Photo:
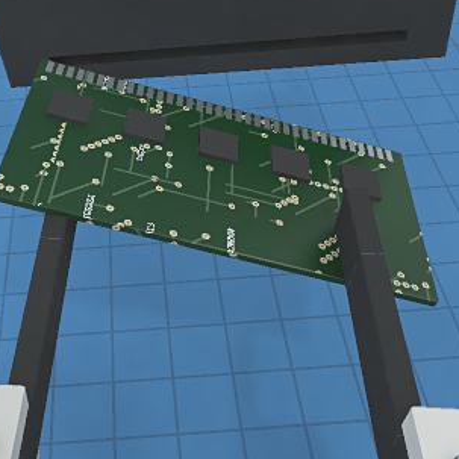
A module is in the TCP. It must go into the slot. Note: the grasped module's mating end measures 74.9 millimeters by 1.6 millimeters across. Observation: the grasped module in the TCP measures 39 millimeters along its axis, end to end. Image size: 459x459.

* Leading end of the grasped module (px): [224, 109]
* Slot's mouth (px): [222, 49]
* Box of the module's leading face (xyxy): [49, 60, 393, 156]
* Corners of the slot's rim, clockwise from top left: [52, 56], [404, 30], [402, 40], [54, 66]
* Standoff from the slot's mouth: 16.4 mm
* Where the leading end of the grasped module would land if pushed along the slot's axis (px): [223, 64]
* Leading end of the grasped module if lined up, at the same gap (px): [223, 93]
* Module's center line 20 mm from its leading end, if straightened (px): [226, 176]
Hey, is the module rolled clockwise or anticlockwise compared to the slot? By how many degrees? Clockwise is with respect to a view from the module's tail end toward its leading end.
21° clockwise
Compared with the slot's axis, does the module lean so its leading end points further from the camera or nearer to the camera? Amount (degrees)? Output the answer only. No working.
1° further
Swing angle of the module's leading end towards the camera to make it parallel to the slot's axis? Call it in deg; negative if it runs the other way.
1
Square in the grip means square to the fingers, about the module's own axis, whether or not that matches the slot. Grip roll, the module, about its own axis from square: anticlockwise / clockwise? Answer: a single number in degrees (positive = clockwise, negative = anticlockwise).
13
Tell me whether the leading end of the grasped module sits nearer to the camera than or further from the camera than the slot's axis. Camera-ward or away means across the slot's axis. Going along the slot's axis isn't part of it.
Further
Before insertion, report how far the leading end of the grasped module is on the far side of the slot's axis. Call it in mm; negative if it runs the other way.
3.8
